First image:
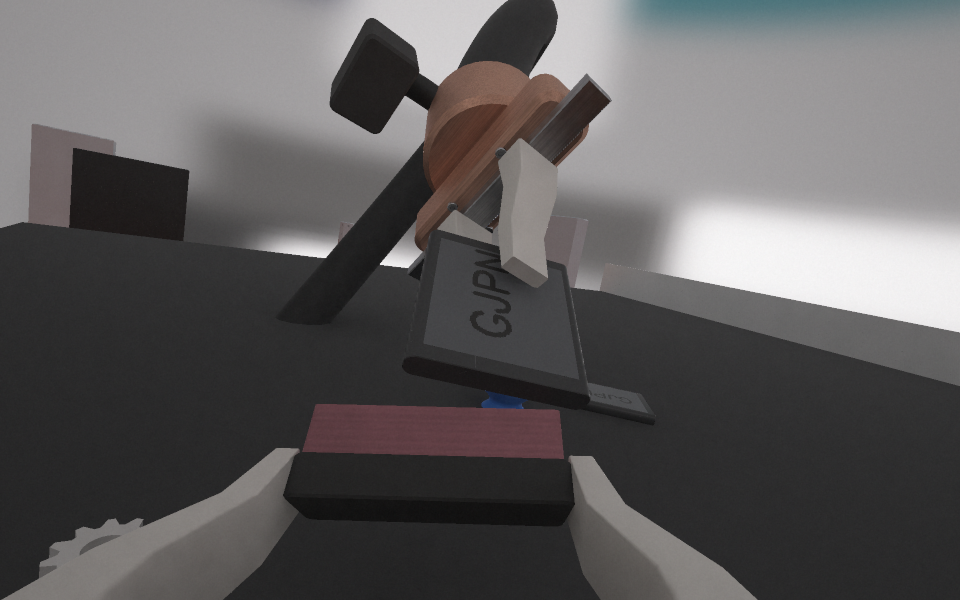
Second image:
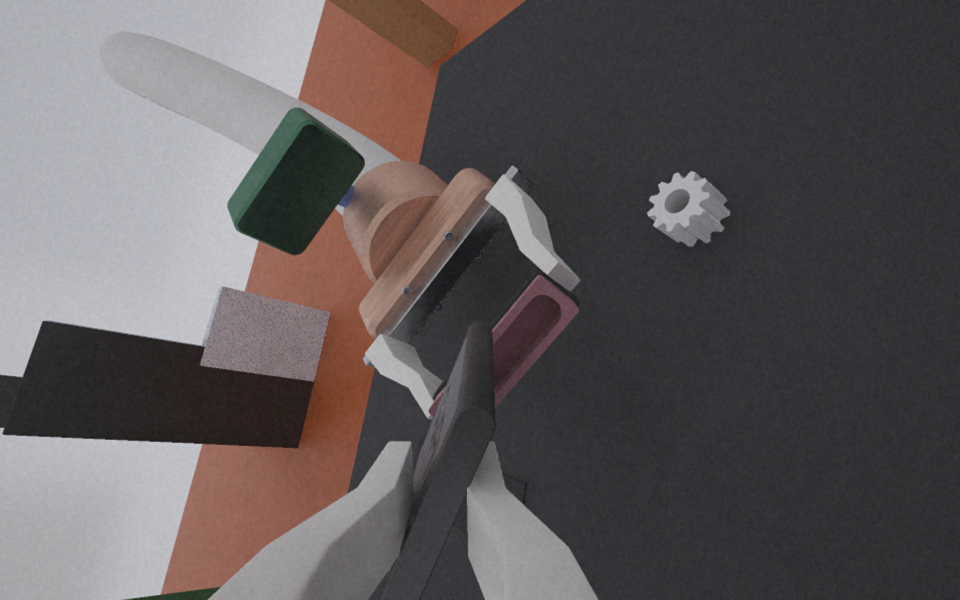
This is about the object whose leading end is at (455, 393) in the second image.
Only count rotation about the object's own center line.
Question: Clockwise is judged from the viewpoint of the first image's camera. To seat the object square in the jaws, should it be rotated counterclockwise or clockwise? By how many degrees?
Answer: 22° clockwise

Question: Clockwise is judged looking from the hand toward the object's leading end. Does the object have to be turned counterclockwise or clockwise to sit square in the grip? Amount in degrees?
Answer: 22° counterclockwise

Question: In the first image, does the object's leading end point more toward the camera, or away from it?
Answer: Toward

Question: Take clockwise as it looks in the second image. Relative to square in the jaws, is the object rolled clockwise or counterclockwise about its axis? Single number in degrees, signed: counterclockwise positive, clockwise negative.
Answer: -22

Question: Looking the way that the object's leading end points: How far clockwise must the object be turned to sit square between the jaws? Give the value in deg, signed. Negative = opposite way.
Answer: -22
